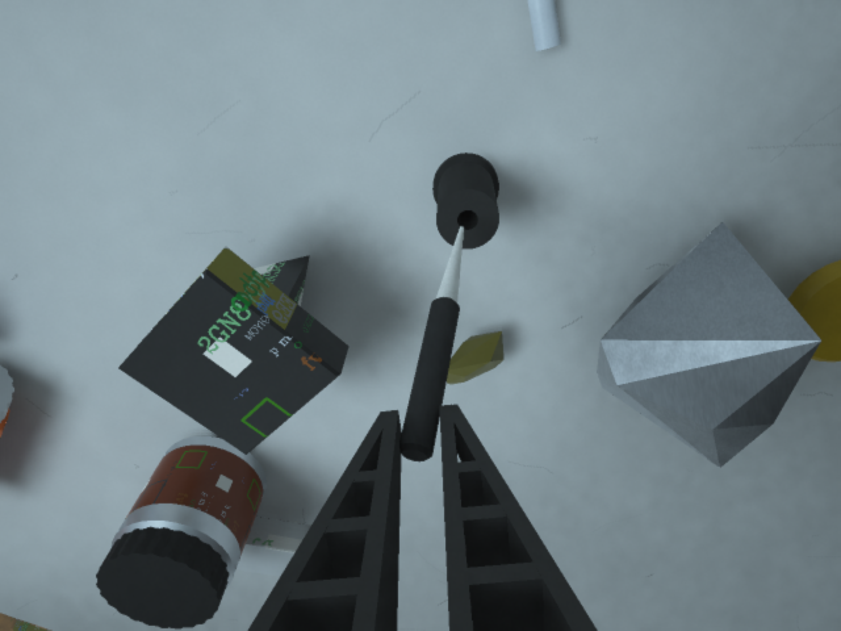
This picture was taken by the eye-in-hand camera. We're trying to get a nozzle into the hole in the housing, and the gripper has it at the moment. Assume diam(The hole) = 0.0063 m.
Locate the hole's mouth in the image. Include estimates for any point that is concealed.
(467, 220)
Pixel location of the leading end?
(461, 228)
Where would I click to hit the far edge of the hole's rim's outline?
(468, 229)
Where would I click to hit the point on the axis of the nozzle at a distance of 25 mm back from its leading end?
(448, 292)
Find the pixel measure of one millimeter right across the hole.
3.3
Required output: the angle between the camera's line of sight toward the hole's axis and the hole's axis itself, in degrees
21
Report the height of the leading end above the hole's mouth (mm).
8.9
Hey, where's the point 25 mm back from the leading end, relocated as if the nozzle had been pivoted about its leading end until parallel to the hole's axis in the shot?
(463, 265)
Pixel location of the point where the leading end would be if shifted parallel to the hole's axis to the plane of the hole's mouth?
(461, 217)
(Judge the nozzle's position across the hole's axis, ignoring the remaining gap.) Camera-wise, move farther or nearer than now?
Farther
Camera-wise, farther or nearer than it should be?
Nearer
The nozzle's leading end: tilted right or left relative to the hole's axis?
Right
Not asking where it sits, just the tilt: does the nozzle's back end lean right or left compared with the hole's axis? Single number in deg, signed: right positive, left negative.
-10
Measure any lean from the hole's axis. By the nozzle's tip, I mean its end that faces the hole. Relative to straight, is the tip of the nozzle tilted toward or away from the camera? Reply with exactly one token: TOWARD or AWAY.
TOWARD
